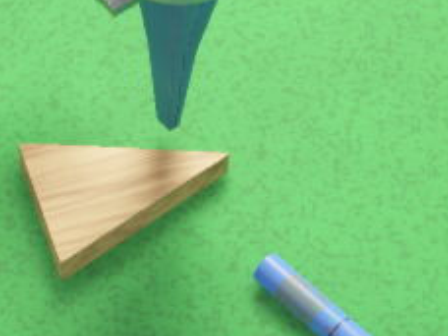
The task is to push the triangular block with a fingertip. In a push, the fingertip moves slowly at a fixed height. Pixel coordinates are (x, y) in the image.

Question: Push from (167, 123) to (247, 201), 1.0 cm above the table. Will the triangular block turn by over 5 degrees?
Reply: Yes.
